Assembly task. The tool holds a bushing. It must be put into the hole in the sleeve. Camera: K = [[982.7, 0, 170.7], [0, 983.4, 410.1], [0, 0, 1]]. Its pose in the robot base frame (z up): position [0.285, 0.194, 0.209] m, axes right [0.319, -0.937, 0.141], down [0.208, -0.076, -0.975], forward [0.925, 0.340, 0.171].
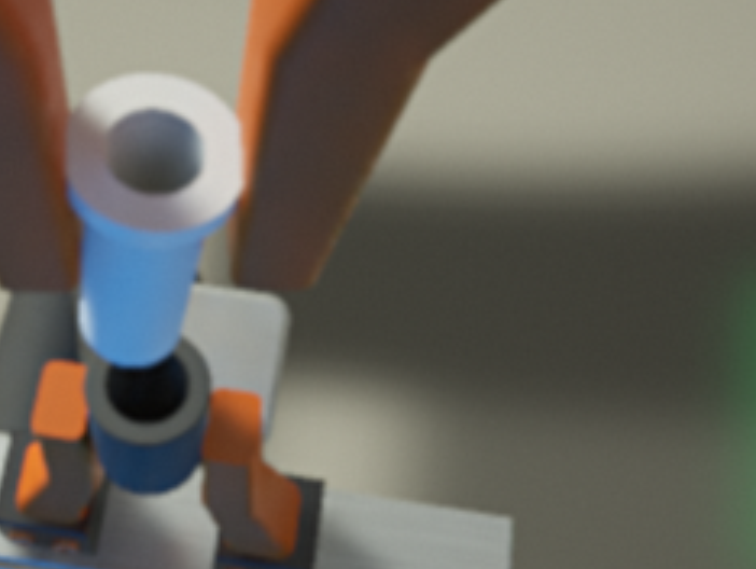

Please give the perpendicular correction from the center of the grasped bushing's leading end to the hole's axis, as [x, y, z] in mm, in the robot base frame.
[0.8, 0.3, 5.1]
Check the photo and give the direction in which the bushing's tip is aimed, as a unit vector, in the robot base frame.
[0.90, 0.38, -0.19]
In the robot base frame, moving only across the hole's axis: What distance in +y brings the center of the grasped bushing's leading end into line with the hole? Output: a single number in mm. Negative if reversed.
0.3
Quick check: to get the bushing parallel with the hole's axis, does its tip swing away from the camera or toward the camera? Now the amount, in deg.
1° away
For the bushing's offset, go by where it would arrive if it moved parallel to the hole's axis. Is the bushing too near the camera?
Yes
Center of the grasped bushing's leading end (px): (132, 319)
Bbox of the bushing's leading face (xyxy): [81, 274, 182, 365]
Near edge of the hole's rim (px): (150, 425)
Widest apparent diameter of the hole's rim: 86 px
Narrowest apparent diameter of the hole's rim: 80 px
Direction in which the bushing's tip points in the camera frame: [-0.10, 0.35, 0.93]
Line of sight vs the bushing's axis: 26°
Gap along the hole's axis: 29.8 mm
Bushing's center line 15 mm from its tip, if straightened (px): (125, 232)
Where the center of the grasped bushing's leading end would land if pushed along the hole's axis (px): (140, 426)
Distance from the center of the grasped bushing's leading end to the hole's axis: 5.2 mm
